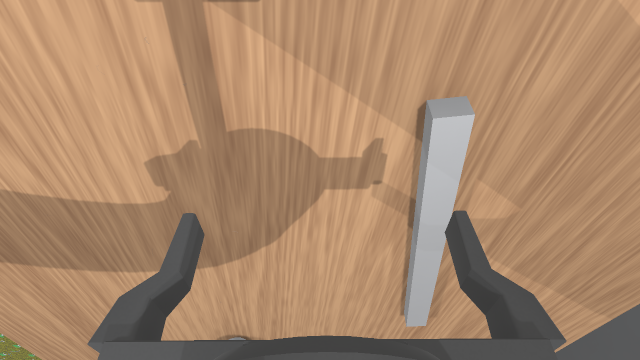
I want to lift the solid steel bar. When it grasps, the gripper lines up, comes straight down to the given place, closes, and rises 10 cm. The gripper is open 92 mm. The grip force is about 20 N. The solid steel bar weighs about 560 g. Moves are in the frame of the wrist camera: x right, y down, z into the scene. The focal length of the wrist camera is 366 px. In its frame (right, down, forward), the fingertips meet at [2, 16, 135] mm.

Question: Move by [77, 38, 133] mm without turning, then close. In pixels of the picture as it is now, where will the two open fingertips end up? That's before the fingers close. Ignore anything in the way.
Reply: [364, 254] and [490, 253]

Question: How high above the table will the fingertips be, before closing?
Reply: 10 mm

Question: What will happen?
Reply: It's held firmly, and lifts cleanly.

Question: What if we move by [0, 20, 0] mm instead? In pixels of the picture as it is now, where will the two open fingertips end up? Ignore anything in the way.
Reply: [200, 279] and [448, 277]

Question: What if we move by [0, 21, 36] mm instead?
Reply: [225, 261] and [421, 259]
